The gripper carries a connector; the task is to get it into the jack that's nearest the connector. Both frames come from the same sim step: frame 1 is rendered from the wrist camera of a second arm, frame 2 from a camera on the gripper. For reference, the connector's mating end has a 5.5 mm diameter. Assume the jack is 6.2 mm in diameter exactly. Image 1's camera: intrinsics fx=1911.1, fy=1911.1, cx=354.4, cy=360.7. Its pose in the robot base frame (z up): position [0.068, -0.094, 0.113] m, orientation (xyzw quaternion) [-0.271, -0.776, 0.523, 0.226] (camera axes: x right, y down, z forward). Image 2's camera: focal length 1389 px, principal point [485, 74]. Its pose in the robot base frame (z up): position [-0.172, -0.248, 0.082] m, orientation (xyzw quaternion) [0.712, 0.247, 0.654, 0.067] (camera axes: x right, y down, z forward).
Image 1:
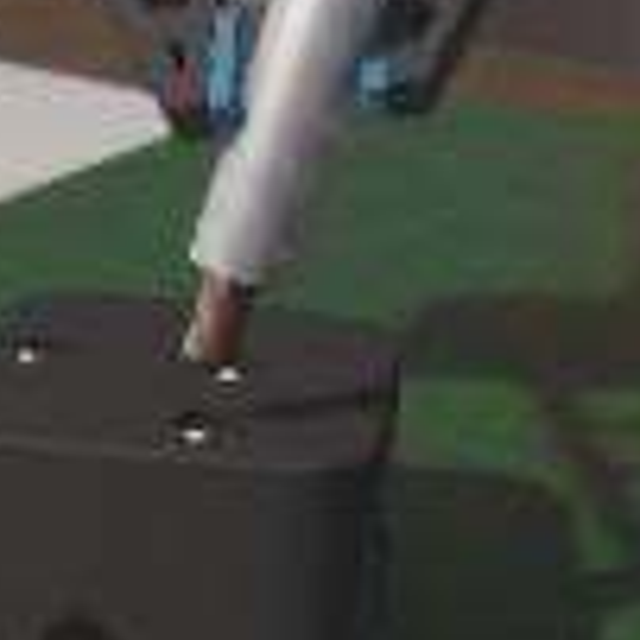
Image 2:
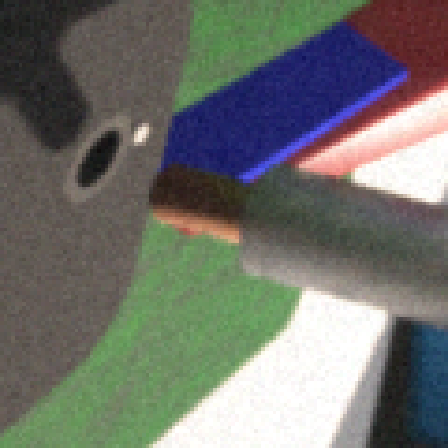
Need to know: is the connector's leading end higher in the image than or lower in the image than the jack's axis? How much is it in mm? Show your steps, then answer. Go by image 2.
Tip at [160, 189], jack at [98, 158]
Gap along the axis ≈ 6.6 mm
Pushed straight in, it lands at [102, 156]
Its miss has a component of 3.6 px up in the image
Scale that way ≈ 10.99 px/mm
Offset = 3.6 / 10.99 = 0.3 mm
Answer: 0.3 mm higher
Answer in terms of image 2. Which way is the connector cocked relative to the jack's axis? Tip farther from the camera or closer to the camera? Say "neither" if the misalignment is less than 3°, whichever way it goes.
Farther
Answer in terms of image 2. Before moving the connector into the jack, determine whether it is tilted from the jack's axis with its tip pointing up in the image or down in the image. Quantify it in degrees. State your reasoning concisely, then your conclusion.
Tip at [160, 189]
20 mm back along its center line: [358, 243]
If it were straight, that would be at [343, 296]
The difference has a component of 52.7 px up in the image
At about 11.5 px/mm, that's 52.7 / 11.5 = 4.6 mm
Its back end leans asin(4.6 / 20) = 13° that way, so its tip points down in the image
Answer: 13° down
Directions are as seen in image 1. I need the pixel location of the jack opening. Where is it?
[204, 420]
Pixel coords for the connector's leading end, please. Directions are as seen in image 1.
[206, 361]
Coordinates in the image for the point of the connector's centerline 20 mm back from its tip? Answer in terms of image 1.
[265, 185]
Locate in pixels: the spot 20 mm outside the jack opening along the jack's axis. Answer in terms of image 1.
[215, 234]
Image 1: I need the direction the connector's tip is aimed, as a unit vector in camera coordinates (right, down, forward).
[-0.32, 0.89, 0.32]
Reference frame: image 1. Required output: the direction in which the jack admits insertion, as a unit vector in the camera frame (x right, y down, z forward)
[-0.08, 0.96, 0.26]
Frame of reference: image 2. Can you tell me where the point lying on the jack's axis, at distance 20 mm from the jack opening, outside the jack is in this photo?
[278, 262]
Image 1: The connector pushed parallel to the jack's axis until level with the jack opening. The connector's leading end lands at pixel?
[203, 422]
